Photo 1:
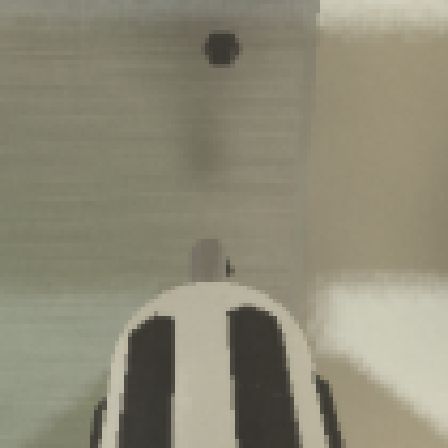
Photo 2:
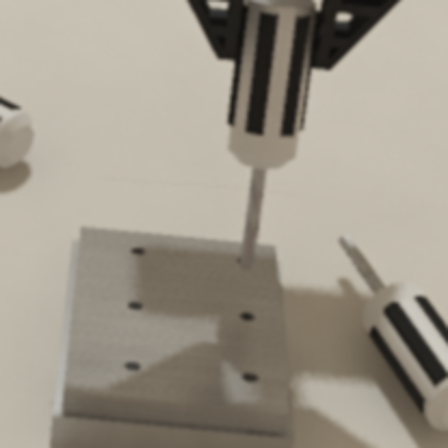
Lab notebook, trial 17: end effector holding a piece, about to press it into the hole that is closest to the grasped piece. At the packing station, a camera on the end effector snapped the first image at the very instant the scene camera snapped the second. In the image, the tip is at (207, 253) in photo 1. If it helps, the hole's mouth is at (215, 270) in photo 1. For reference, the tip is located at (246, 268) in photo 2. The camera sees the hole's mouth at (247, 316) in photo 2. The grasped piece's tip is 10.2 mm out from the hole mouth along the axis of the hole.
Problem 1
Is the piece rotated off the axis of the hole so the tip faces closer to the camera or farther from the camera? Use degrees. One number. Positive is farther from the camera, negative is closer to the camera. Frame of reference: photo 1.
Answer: 11
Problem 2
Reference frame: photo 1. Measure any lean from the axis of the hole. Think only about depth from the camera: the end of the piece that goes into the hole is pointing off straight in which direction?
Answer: Away from the camera
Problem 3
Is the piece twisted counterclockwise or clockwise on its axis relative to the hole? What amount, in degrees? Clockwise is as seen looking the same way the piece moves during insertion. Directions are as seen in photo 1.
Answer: Can't tell exactly from this view: probably between 21° clockwise and 14° counterclockwise. I'd look again from closer, or from another side.
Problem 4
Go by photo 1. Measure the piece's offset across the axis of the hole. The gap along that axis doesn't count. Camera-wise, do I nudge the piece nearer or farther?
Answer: farther
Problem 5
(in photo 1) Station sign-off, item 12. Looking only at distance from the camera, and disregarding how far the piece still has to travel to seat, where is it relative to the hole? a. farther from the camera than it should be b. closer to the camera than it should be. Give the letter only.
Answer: b
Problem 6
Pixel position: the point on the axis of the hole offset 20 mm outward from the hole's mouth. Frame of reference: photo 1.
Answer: (218, 363)
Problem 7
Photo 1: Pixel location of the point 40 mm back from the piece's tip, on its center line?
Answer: (213, 409)
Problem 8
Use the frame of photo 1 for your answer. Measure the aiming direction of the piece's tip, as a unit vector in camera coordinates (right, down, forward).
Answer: [-0.03, -0.30, 0.95]
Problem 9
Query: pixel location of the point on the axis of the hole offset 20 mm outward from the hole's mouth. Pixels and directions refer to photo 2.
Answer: (256, 253)
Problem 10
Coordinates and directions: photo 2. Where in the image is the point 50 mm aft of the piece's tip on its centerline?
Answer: (269, 90)
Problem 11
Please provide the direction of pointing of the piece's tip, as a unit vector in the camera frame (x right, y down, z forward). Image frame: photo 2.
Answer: [-0.10, 0.94, 0.34]
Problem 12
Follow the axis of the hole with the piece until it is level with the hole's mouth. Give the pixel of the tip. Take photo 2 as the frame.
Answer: (241, 299)
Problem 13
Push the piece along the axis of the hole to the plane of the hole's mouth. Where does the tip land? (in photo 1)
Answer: (207, 210)
